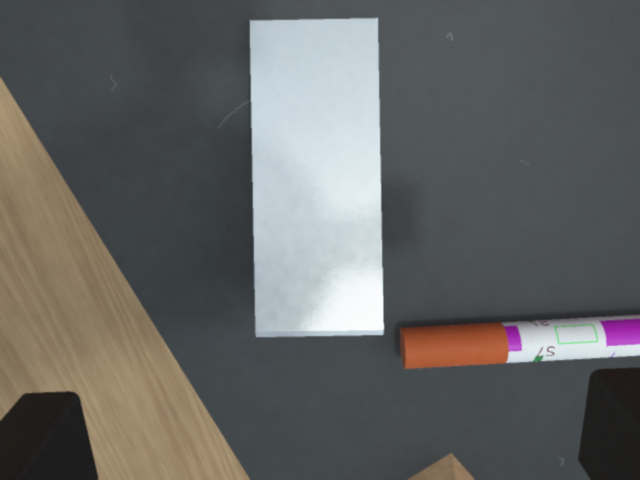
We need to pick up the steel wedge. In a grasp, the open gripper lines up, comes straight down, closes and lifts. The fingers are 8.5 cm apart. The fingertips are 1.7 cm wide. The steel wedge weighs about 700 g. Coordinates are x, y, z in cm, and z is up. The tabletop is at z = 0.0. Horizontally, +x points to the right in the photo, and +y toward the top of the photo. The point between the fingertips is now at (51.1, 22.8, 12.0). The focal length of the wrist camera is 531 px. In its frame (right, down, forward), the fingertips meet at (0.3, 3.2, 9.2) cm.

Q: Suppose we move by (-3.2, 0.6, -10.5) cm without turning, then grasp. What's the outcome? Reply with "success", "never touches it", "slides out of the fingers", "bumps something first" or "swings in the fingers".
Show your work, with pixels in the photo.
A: Open fingertips: (117, 222) and (355, 211)
Their height above the table: 1.5 cm
Way in: a finger hits the steel wedge at (363, 249).
Answer: bumps something first

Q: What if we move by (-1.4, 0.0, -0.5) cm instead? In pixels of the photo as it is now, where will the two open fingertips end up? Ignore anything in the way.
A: (27, 417) and (493, 398)

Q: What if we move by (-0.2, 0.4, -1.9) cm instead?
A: (113, 359) and (530, 341)
